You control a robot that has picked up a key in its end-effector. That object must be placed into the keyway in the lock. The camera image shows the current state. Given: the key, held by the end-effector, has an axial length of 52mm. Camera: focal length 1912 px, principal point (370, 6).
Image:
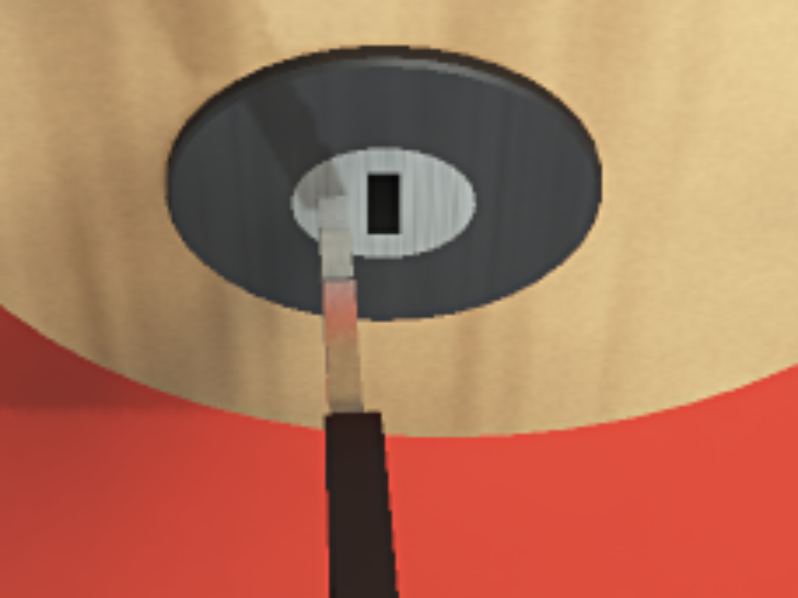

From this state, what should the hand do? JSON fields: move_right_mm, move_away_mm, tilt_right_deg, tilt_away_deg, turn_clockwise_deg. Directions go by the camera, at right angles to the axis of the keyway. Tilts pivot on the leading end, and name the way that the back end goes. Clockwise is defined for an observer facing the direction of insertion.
{"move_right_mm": 3.6, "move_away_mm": 0.1, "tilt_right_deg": -3, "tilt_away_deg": 12, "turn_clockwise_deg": 0}
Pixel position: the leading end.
(332, 208)
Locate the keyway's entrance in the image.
(383, 204)
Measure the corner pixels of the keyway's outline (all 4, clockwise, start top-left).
(366, 173), (401, 173), (399, 234), (367, 234)
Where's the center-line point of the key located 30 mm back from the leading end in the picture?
(355, 554)
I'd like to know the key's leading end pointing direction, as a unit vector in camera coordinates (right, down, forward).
[-0.06, -0.59, 0.81]
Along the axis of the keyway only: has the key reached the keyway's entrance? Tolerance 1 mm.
yes
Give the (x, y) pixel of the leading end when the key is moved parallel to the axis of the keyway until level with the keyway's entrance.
(332, 203)
